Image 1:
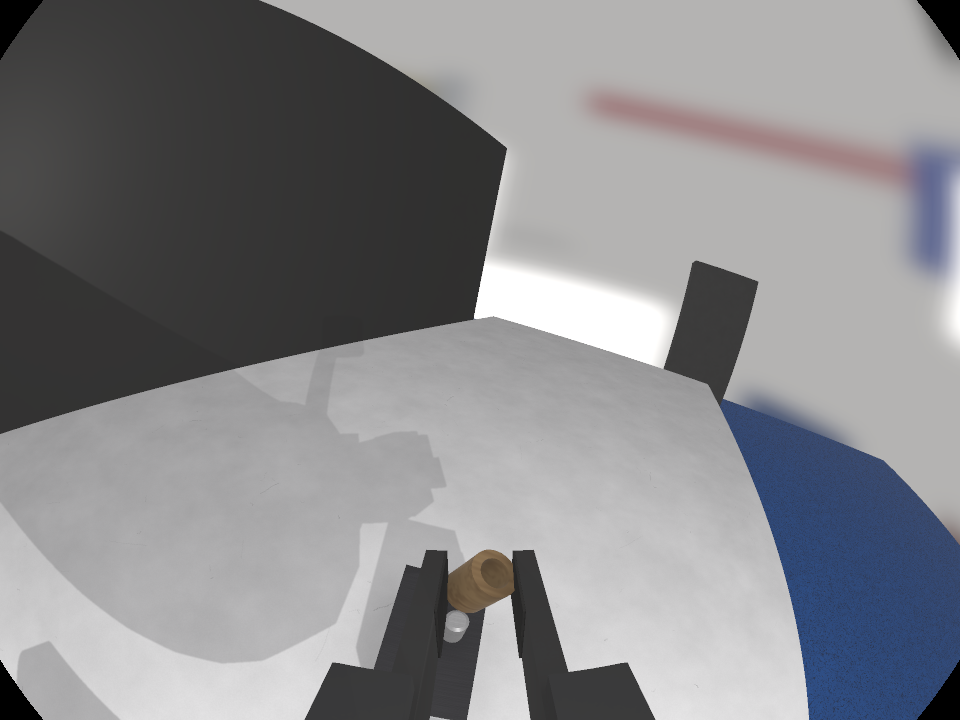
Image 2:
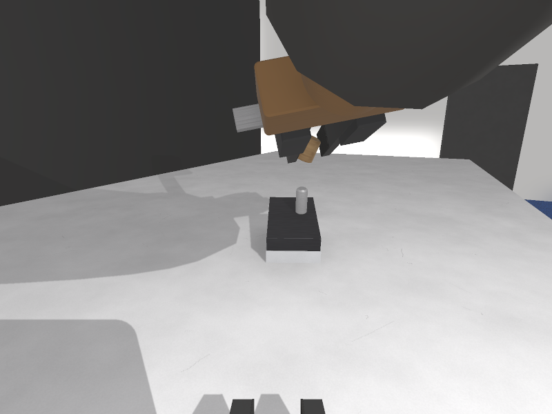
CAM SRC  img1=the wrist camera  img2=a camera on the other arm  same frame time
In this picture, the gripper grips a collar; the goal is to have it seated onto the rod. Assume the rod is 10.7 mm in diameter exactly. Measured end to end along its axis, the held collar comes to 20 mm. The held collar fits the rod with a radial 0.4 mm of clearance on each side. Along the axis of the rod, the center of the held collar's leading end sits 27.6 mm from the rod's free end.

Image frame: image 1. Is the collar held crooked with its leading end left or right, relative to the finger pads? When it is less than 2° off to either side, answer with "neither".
Left
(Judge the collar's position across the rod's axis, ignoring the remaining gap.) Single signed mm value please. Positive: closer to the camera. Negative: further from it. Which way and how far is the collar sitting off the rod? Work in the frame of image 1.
-3.6
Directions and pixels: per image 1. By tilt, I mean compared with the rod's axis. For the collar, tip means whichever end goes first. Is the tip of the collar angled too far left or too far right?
Too far left
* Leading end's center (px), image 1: (465, 591)
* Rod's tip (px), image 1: (457, 620)
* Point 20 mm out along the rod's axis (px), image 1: (463, 606)
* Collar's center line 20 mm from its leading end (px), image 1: (495, 573)
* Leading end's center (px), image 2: (302, 158)
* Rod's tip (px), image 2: (302, 188)
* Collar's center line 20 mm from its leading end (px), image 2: (311, 137)
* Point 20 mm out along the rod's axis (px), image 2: (302, 167)
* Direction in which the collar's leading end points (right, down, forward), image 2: [-0.37, 0.84, 0.39]
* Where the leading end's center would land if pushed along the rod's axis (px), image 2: (301, 186)
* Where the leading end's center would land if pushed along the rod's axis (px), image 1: (457, 612)
